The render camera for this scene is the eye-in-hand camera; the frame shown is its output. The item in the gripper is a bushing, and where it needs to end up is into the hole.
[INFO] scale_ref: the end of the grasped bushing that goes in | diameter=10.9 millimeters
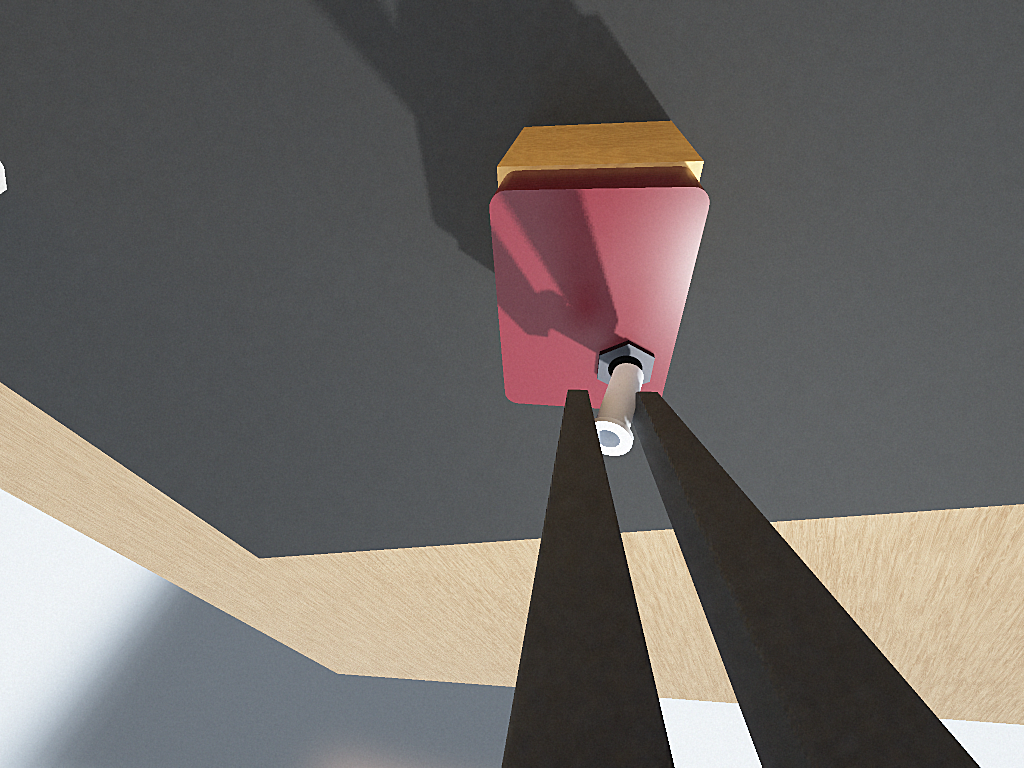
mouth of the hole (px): x=625, y=368
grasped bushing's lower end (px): x=628, y=375
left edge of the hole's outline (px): x=608, y=370
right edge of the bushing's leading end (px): x=643, y=376
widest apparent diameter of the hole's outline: 34 px
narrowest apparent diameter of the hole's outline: 26 px
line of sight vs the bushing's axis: 38°
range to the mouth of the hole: 16.4 cm
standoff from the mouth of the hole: 8 mm
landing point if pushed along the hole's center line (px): x=626, y=362

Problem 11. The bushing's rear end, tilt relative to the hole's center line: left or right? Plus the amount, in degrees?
14° left

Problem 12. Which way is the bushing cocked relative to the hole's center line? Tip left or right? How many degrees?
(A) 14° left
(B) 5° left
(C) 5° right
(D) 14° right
D

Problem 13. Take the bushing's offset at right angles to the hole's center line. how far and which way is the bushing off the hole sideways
1 mm right

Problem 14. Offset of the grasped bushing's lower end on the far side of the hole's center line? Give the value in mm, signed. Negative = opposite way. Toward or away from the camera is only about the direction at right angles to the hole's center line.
-3
